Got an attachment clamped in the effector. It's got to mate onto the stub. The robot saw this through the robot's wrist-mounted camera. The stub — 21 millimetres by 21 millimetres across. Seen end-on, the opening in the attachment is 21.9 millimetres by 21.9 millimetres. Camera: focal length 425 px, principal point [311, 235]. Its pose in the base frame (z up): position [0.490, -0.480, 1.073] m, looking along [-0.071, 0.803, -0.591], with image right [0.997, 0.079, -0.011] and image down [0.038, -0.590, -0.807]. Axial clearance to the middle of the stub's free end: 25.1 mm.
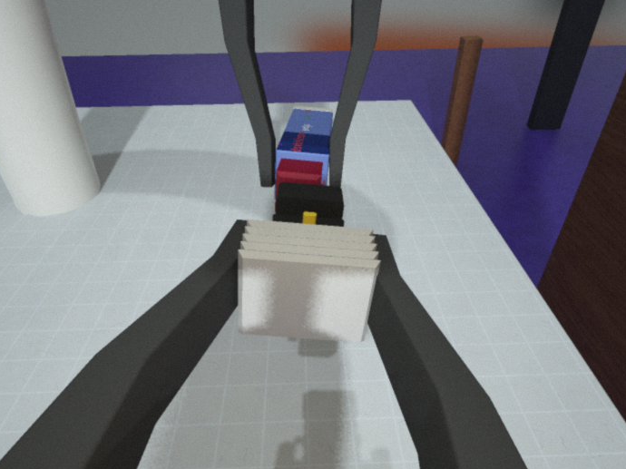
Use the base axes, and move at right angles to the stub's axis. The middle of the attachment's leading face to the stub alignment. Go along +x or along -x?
-x

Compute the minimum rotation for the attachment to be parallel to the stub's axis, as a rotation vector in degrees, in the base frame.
[-1, 0, -3]

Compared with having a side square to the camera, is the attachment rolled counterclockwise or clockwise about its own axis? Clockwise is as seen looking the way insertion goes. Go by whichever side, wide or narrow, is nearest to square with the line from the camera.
clockwise

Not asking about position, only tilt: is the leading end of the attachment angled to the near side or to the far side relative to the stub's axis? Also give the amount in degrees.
1° to the near side

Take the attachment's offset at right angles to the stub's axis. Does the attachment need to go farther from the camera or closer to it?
Farther from the camera, by 5.0 mm.

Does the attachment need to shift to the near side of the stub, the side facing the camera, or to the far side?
far

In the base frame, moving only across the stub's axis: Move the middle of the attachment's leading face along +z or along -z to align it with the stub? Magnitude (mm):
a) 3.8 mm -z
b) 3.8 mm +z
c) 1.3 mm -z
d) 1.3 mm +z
a

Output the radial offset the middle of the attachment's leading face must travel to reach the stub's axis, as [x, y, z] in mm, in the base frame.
[-6.9, -0.6, -3.8]
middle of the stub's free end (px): [297, 195]
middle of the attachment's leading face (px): [308, 212]
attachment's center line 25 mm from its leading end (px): [307, 244]
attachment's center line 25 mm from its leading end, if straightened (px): [303, 242]
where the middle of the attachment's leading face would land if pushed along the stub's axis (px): [311, 188]
